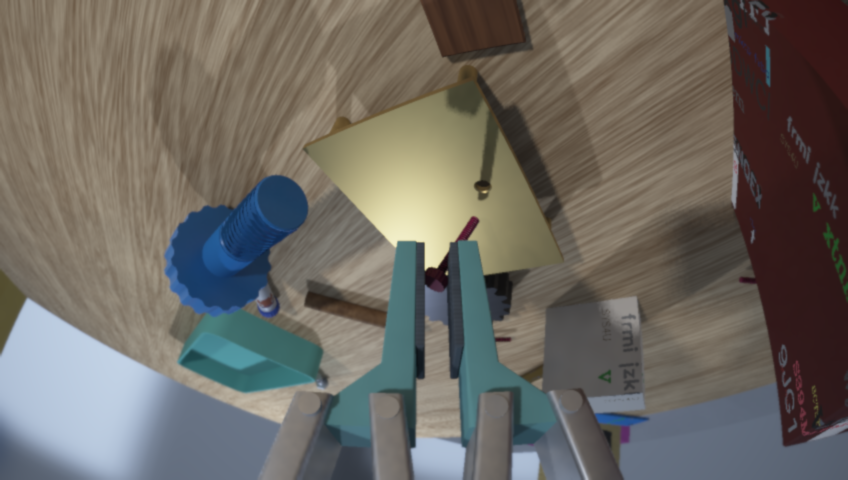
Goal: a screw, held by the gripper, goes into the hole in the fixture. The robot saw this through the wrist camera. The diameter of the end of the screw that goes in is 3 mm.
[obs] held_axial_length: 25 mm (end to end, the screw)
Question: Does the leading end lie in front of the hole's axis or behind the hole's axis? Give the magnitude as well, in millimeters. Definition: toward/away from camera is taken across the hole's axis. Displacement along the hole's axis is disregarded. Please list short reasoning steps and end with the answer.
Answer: Leading end at [475, 219], hole at [482, 186]
Gap along the axis ≈ 3.6 mm
Pushed straight in, it lands at [476, 210]
Its miss has a component of 24.3 px away from the viewer
Scale that way ≈ 2.27 px/mm
Offset = 24.3 / 2.27 = 10.7 mm
So: 10.7 mm behind
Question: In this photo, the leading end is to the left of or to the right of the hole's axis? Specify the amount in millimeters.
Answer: 1.0 mm left
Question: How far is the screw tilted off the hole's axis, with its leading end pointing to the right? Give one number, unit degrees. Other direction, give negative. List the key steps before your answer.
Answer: Leading end at [475, 219]
20 mm back along its center line: [442, 268]
If it were straight, that would be at [467, 276]
The difference has a component of 26.2 px to the left
At about 3.68 px/mm, that's 26.2 / 3.68 = 7.1 mm
Its back end leans asin(7.1 / 20) = 21° that way, so its leading end points to the right
So: +21
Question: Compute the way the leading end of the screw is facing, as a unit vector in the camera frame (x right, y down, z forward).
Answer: [0.51, -0.70, 0.49]
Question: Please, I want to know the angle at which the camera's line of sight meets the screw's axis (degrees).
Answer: 54
